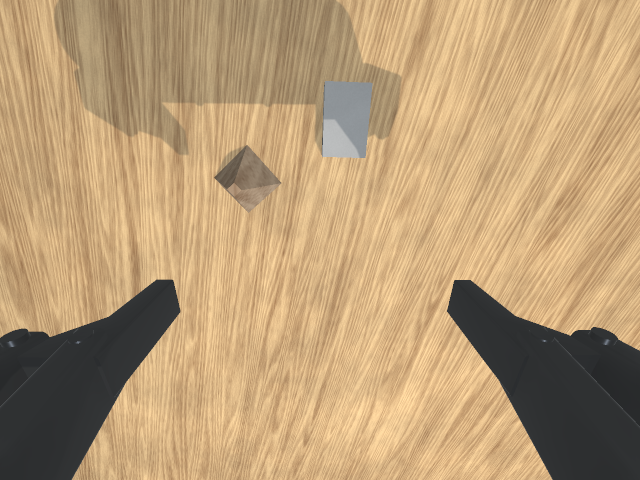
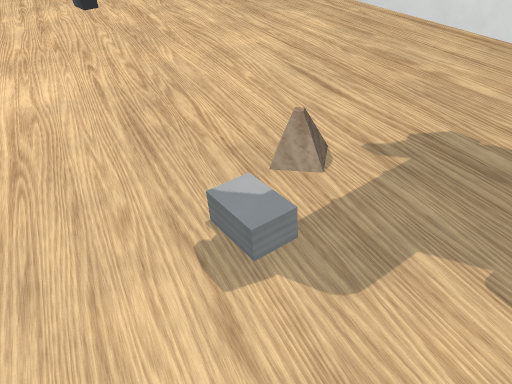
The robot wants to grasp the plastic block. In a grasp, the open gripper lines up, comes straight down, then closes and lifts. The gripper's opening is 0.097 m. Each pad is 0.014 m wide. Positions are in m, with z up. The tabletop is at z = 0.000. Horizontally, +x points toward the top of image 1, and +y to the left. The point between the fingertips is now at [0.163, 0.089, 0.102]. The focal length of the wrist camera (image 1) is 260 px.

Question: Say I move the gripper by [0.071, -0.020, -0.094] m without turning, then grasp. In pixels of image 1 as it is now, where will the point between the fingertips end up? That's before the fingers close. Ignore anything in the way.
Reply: [347, 101]

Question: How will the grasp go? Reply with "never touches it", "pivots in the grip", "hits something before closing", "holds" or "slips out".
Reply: holds

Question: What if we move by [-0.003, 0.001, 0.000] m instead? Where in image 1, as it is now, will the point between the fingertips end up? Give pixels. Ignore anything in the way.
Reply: [311, 304]

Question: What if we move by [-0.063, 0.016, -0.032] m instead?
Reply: [286, 358]
